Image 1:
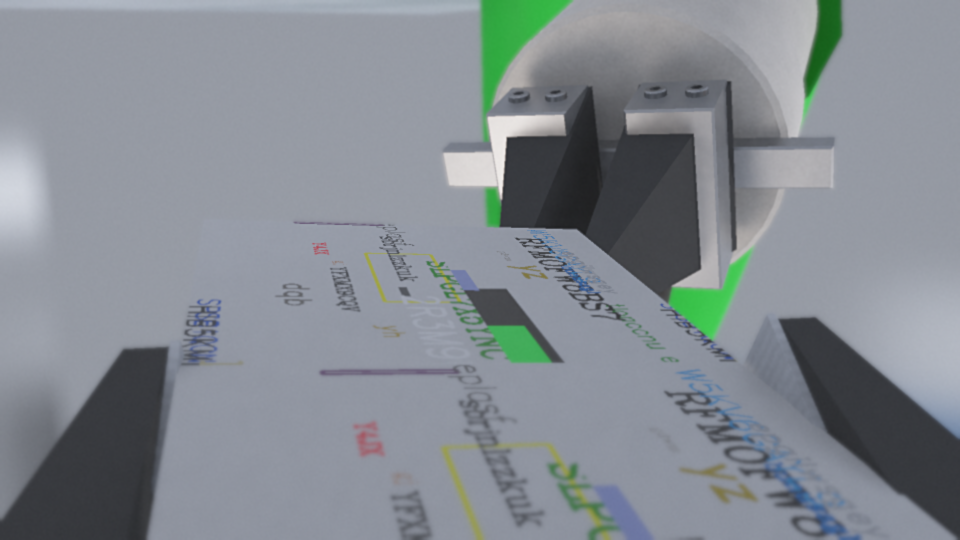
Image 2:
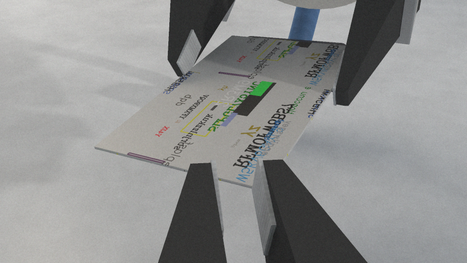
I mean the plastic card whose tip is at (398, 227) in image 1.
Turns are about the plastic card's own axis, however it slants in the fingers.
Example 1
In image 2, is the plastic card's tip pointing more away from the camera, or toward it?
toward
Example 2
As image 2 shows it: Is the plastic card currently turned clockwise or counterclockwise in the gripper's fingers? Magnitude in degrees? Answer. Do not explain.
counterclockwise, 5°
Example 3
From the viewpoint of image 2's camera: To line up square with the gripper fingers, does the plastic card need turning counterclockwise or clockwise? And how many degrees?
clockwise, 5°
